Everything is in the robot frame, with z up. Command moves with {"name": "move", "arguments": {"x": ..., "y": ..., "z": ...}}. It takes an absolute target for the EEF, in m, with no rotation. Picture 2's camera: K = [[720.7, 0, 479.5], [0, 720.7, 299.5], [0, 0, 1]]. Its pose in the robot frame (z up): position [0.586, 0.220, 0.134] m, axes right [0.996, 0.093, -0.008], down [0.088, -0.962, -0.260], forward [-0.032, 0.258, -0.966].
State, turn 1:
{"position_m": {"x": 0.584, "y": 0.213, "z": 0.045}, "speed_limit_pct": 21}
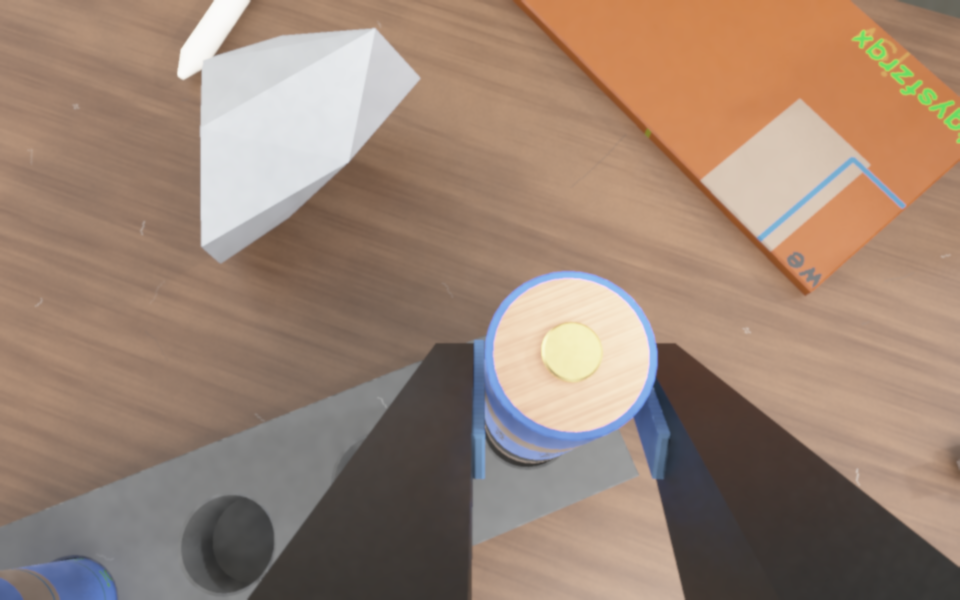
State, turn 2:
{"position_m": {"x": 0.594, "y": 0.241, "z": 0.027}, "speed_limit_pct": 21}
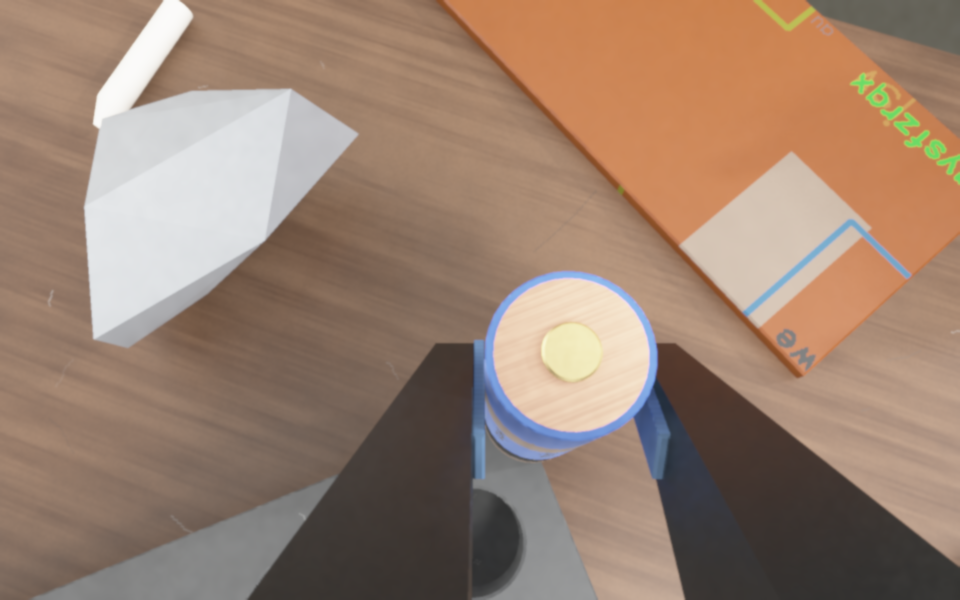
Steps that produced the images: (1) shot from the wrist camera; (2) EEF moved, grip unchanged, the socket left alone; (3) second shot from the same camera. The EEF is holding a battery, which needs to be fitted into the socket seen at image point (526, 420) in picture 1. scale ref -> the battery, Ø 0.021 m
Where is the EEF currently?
{"x": 0.594, "y": 0.241, "z": 0.027}

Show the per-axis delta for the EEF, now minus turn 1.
{"x": 0.010, "y": 0.028, "z": -0.018}

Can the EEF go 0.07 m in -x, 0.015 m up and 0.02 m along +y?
{"name": "move", "arguments": {"x": 0.524, "y": 0.261, "z": 0.042}}
